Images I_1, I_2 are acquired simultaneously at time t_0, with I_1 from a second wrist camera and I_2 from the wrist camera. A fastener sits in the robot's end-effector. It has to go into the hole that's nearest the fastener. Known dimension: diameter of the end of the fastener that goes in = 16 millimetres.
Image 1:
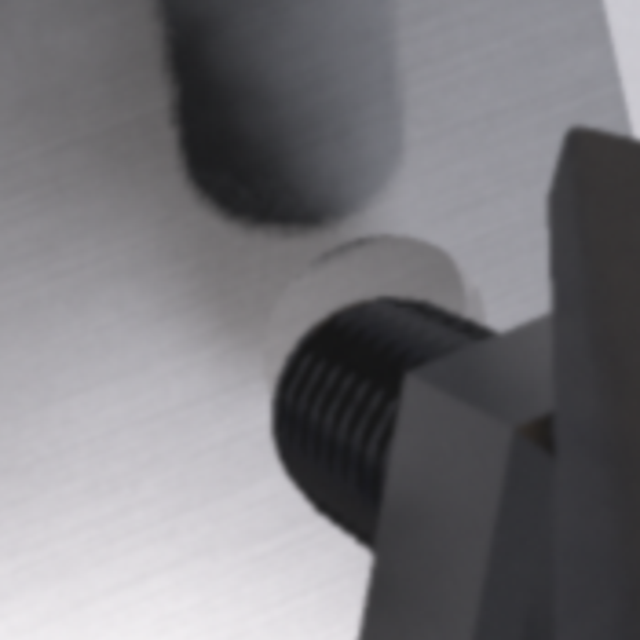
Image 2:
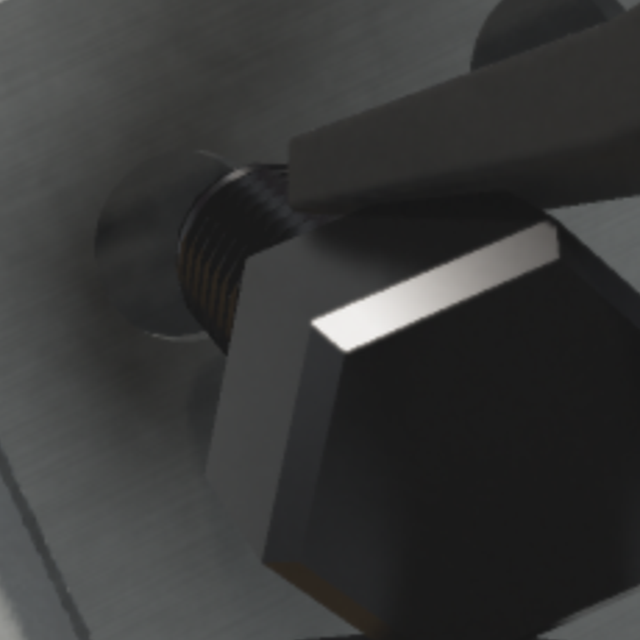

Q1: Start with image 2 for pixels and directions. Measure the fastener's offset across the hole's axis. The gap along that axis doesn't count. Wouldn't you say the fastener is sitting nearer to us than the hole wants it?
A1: No
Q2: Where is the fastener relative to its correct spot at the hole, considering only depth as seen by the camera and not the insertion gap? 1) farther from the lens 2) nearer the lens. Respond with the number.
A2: 1
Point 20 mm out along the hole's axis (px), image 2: (251, 261)
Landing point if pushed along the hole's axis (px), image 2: (227, 244)
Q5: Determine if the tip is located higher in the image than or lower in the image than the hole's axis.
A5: Higher
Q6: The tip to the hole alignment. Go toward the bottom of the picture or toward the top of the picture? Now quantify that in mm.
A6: Down, 0.9 mm
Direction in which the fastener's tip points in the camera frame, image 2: [-0.19, -0.40, 0.90]
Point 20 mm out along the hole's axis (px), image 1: (477, 460)
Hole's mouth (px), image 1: (377, 347)
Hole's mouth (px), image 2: (187, 246)
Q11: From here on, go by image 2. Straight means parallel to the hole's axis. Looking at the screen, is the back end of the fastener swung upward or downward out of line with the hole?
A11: downward
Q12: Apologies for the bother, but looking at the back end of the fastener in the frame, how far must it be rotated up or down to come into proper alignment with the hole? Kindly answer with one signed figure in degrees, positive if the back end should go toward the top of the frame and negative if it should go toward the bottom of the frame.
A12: +11.1°
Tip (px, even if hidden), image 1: (379, 409)
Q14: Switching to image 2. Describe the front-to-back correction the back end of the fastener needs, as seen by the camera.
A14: Leaning toward the camera
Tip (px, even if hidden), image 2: (264, 252)
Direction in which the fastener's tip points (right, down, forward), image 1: [-0.42, -0.22, 0.88]
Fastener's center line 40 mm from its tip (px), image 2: (444, 420)
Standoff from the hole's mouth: 11.3 mm
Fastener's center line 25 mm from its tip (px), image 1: (532, 497)
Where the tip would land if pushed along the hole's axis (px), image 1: (328, 348)
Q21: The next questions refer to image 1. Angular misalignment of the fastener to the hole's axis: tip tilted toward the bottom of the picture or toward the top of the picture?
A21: Down
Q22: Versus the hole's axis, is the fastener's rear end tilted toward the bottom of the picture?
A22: No
